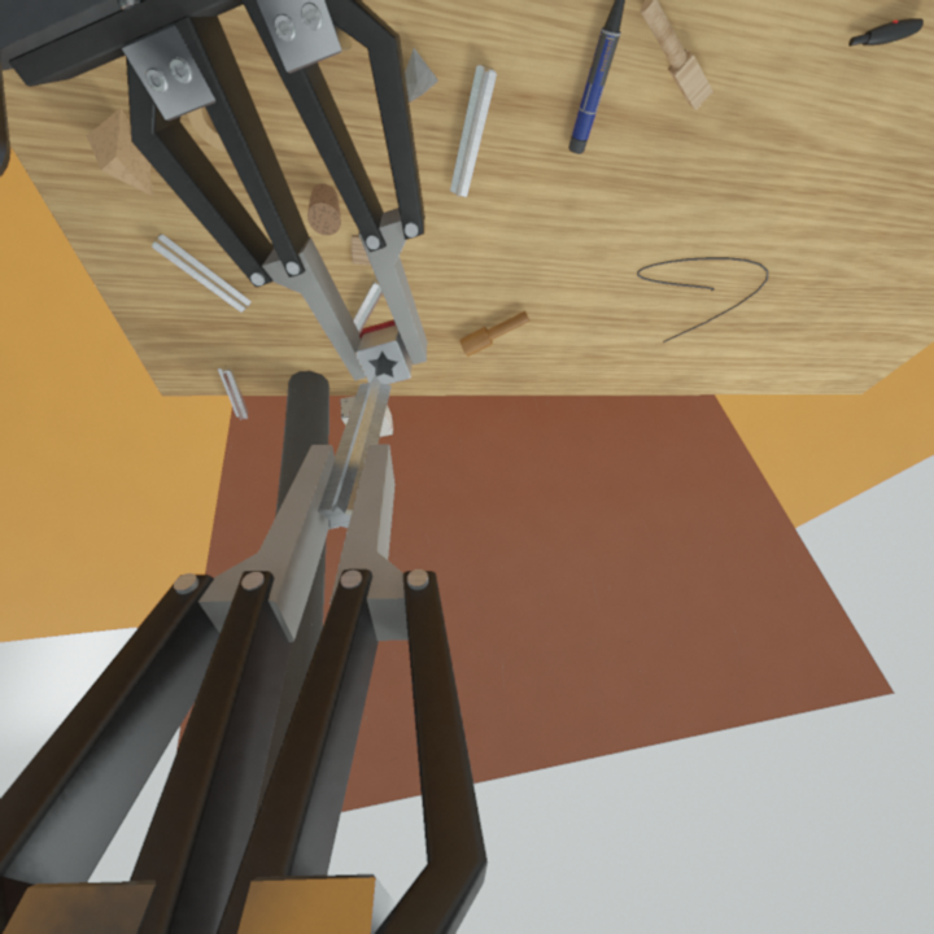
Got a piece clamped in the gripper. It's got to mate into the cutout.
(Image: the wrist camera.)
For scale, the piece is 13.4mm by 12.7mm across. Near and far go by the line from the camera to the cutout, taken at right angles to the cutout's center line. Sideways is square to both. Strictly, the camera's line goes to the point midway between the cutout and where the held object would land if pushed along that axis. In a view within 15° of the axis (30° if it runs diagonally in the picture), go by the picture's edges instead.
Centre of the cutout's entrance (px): (383, 365)
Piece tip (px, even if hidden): (376, 388)
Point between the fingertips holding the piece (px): (354, 466)
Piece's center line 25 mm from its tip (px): (367, 419)
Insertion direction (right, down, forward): [-0.02, -0.64, 0.77]
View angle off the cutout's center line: 28°
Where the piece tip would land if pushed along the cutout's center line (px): (379, 375)
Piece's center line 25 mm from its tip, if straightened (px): (367, 419)
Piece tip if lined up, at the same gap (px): (380, 378)
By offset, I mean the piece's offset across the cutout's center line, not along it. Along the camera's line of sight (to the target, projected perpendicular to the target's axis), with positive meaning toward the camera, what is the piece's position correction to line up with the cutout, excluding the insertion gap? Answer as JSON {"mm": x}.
{"mm": 5.3}
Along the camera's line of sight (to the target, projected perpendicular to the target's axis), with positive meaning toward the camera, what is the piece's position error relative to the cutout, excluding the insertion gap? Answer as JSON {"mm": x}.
{"mm": -5.3}
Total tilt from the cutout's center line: 0°
